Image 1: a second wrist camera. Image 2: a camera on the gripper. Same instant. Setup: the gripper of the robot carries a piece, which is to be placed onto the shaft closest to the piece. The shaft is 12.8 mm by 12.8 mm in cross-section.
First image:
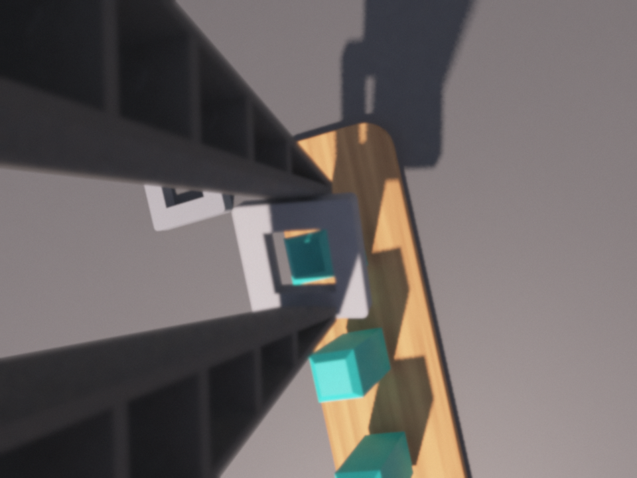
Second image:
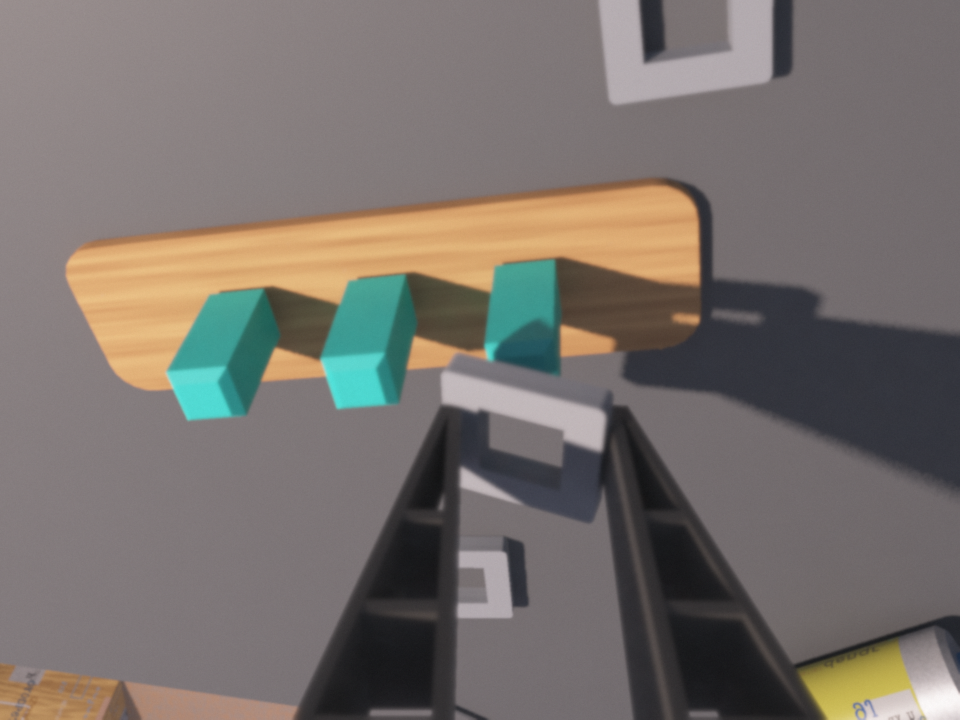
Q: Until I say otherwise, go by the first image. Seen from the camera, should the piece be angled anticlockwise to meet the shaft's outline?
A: Yes
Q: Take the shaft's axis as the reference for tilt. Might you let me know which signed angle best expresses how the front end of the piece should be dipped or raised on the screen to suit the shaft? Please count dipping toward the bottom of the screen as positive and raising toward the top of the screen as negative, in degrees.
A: +17°
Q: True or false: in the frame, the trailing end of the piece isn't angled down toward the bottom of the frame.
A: False
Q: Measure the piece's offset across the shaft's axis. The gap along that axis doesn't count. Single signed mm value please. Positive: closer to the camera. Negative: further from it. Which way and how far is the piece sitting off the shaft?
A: 4.5
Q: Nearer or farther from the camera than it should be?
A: nearer
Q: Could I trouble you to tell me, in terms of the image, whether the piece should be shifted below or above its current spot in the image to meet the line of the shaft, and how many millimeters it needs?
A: Below, 1.0 mm
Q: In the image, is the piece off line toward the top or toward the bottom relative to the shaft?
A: Toward the top
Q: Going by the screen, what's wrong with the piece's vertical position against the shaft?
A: It's high
